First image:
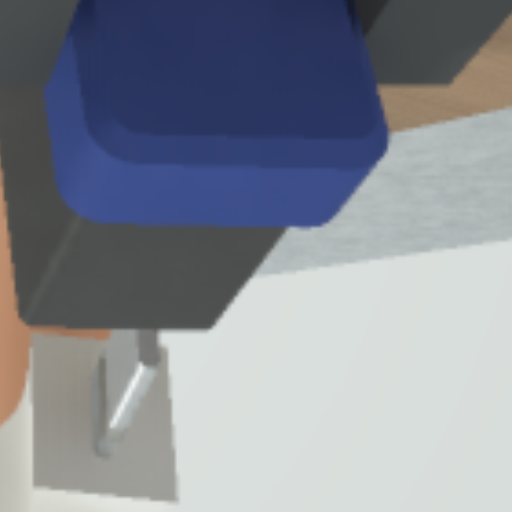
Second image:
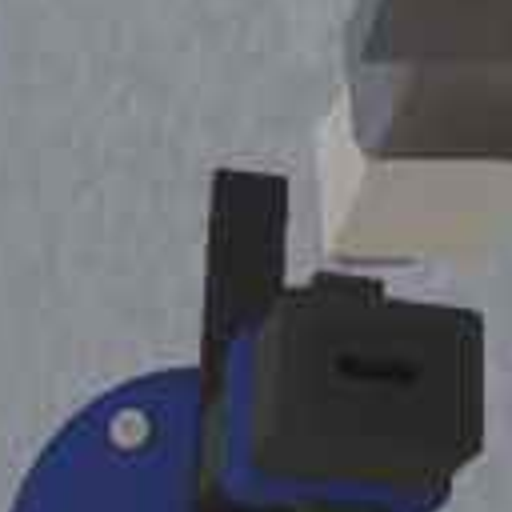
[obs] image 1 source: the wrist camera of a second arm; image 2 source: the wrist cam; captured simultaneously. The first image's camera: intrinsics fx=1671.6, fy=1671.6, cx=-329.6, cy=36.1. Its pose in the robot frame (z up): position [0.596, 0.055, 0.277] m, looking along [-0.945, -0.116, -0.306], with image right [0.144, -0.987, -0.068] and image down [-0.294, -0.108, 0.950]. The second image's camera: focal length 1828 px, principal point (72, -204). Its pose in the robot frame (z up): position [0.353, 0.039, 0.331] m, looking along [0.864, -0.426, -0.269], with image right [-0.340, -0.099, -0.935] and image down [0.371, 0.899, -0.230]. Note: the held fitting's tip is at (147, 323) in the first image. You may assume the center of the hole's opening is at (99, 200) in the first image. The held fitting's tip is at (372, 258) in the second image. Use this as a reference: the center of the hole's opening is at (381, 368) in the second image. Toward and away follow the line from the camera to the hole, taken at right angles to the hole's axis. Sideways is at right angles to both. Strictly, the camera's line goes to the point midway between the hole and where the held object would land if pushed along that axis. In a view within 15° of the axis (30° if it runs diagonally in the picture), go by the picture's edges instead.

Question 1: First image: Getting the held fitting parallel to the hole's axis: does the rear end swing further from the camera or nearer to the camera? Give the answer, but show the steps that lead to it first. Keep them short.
Tip at (147, 323)
30 mm back along its center line: (62, 494)
If it were straight, that would be at (48, 471)
The difference has a component of 12.2 px nearer to the camera
At about 11.15 px/mm, that's 12.2 / 11.15 = 1.1 mm
Its rear end leans asin(1.1 / 30) = 2° that way, so its tip points further from the camera
Final answer: further

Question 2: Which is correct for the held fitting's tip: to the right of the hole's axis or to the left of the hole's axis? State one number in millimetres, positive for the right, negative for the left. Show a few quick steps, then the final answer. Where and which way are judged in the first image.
Tip at (147, 323), hole at (99, 200)
Gap along the axis ≈ 11.1 mm
Pushed straight in, it lands at (195, 251)
Its miss has a component of 108.5 px to the right
Scale that way ≈ 16.56 px/mm
Offset = 108.5 / 16.56 = 6.6 mm
Final answer: 6.6

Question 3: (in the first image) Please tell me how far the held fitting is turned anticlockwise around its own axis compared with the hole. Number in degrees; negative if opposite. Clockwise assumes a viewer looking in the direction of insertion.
6

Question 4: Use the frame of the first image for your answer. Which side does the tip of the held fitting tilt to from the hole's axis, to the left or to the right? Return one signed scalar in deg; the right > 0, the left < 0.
-4
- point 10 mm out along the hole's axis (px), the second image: (409, 335)
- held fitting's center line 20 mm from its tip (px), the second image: (415, 161)
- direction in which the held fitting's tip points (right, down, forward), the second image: [-0.02, 0.56, 0.83]
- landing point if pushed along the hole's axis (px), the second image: (344, 297)

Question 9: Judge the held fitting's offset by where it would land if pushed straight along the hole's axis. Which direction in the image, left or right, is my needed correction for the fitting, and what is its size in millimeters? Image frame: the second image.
Right, 2.8 mm

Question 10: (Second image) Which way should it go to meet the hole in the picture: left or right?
Right
